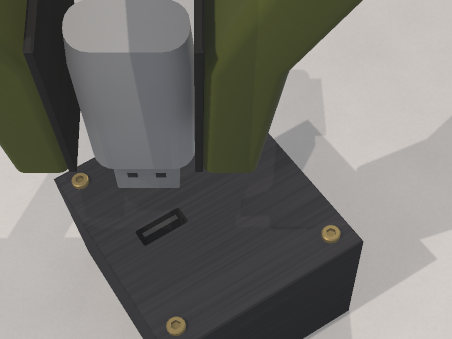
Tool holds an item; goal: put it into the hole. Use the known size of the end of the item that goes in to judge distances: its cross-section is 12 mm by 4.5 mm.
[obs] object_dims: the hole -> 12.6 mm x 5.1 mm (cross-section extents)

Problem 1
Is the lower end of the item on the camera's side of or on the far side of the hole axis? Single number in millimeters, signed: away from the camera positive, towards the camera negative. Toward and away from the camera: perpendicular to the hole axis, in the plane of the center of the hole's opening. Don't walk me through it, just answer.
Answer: -10.8

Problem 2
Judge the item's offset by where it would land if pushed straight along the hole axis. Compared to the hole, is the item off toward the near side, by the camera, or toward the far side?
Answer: Toward the near side, 10.8 mm.

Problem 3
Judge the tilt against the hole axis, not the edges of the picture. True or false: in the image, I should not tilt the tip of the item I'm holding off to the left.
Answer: True

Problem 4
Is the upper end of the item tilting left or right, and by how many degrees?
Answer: Right, 3 degrees

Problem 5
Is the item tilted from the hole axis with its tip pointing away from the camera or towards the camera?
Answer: away

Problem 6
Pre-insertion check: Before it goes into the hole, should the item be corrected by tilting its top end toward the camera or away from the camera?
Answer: Its top end should be tilted 11° away from the camera.

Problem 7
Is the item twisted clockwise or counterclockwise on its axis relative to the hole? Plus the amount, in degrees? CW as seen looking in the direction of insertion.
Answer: clockwise, 32 degrees

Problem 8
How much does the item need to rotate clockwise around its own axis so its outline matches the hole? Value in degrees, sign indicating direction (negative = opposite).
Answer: -32
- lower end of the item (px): (149, 178)
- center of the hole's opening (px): (161, 226)
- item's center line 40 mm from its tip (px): (129, 49)
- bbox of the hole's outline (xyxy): [134, 207, 188, 246]
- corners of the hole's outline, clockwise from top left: (134, 231), (178, 207), (188, 221), (144, 246)
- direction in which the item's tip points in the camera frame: [0.00, 0.30, 0.96]
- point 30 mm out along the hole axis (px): (140, 149)

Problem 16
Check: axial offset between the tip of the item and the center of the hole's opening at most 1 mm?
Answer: no
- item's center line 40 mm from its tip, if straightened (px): (103, 12)
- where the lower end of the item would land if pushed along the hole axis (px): (172, 262)
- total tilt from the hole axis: 11 degrees
